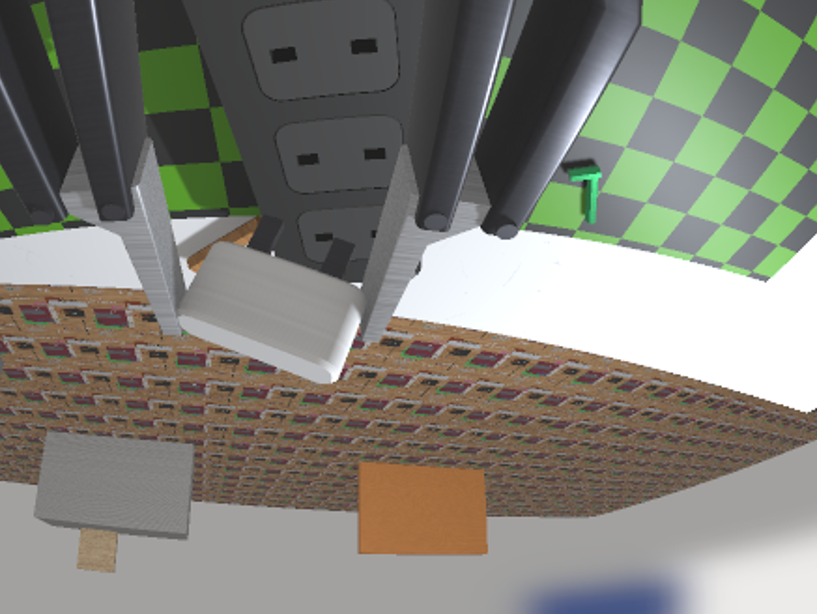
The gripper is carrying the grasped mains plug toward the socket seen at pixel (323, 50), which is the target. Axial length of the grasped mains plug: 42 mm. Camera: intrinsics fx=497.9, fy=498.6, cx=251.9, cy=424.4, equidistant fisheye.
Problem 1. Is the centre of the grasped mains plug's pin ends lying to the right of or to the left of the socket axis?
Left

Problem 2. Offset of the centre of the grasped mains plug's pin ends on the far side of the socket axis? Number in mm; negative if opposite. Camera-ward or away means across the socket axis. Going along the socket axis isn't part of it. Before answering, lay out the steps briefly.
Leading end at [309, 231], socket at [323, 50]
Gap along the axis ≈ 31.1 mm
Pushed straight in, it lands at [308, 163]
Its miss has a component of 113.4 px further from the camera
Scale that way ≈ 2.6 px/mm
Offset = 113.4 / 2.6 = 43.6 mm
Final answer: 43.6

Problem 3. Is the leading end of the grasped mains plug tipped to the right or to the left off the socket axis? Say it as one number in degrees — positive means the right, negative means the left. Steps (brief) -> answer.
Leading end at [309, 231]
30 mm back along its center line: [270, 312]
If it were straight, that would be at [310, 316]
The difference has a component of 39.8 px to the left
At about 3.77 px/mm, that's 39.8 / 3.77 = 10.6 mm
Its back end leans asin(10.6 / 30) = 21° that way, so its leading end points to the right
Final answer: 21

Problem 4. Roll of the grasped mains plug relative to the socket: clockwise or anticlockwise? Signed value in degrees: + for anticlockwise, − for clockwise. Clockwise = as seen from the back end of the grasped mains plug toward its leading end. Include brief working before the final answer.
Across its leading end, its midline runs from [264, 217] to [355, 247]
Matched to the socket, that would run from [266, 223] to [355, 240]
So it's rolled about 13° clockwise
Final answer: -13

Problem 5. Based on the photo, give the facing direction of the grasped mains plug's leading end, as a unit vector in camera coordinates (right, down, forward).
[0.40, -0.89, 0.24]

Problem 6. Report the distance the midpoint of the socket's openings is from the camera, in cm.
14.7 cm

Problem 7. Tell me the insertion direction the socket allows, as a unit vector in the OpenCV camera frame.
[0.05, -0.94, 0.33]
